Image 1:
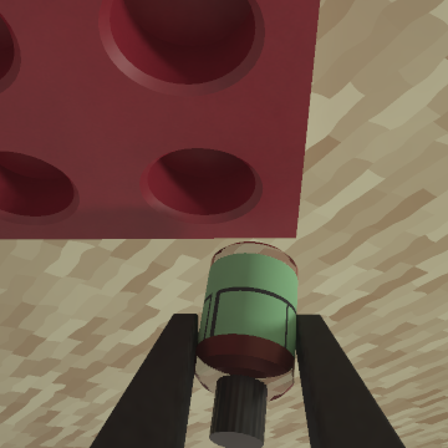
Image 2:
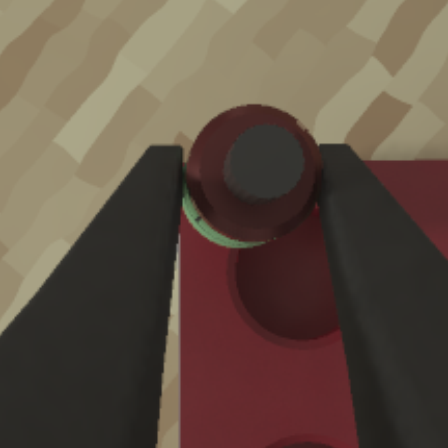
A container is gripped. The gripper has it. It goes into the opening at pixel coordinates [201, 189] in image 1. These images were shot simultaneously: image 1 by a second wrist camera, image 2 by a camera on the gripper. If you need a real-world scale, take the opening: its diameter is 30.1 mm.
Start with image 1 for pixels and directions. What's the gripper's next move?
Tilt the container's back end 6 deg to the right and 3 deg further from the camera, pivoting on its leading end. Move the container 15.3 mm to the left and 15.4 mm nearer to the camera. Then guide it straight in.
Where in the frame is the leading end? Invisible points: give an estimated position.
[254, 262]
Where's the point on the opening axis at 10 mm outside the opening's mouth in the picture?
[199, 219]
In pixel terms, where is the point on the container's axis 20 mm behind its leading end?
[247, 330]
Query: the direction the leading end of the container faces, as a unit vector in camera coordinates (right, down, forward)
[0.13, -0.69, 0.71]
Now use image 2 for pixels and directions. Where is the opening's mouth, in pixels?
[302, 271]
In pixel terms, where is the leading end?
[236, 190]
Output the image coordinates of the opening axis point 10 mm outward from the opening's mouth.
[306, 268]
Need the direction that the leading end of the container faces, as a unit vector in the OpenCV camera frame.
[-0.14, 0.14, 0.98]
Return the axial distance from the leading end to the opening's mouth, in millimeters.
13.5
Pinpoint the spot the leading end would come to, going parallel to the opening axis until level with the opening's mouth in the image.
[236, 200]
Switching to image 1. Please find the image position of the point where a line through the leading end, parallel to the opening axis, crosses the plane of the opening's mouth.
[253, 222]
